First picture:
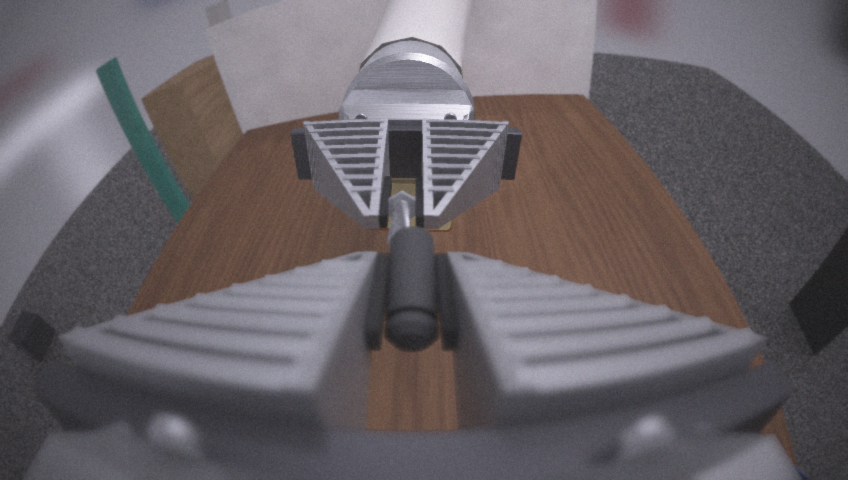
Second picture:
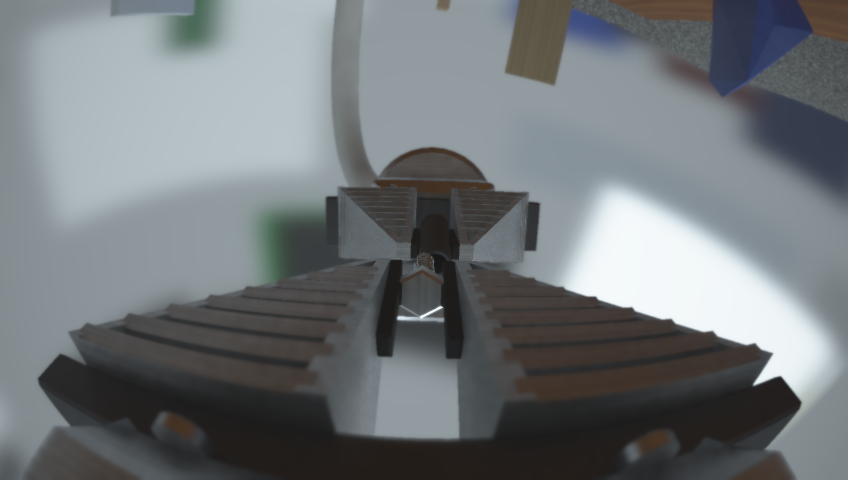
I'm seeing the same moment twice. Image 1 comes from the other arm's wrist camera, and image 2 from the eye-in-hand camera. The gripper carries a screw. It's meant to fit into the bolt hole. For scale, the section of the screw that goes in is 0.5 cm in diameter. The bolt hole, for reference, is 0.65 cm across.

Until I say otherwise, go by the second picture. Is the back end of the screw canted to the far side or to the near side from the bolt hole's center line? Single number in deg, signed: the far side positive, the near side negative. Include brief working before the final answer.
If it were straight, the screw would be seen about 33° from end-on
It's seen about 11° from end-on
Its back end leans 33 - 11 = 22° to the near side, so its tip points to the far side
So: -22

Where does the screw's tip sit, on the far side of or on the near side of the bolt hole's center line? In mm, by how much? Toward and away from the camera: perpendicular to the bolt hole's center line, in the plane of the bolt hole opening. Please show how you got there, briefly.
Tip at [424, 261], bolt hole at [435, 264]
Gap along the axis ≈ 1.0 mm
Pushed straight in, it lands at [424, 259]
Its miss has a component of 4.6 px to the near side
Scale that way ≈ 3.17 px/mm
Offset = 4.6 / 3.17 = 1.5 mm
So: near side, 1.5 mm

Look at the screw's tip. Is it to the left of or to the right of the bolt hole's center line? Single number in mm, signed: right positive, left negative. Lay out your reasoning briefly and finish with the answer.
Tip at [424, 261], bolt hole at [435, 264]
Gap along the axis ≈ 1.0 mm
Pushed straight in, it lands at [424, 259]
Its miss has a component of 10.7 px left
Scale that way ≈ 3.77 px/mm
Offset = 10.7 / 3.77 = 2.8 mm
So: -2.8
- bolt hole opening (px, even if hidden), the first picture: [412, 241]
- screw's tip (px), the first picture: [398, 243]
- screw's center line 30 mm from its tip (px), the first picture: [402, 205]
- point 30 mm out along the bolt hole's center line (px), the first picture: [413, 167]
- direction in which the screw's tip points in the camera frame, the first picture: [0.04, 0.36, -0.93]
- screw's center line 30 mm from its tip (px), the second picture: [421, 293]
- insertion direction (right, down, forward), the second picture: [0.02, -0.48, 0.87]
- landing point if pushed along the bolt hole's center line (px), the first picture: [398, 246]
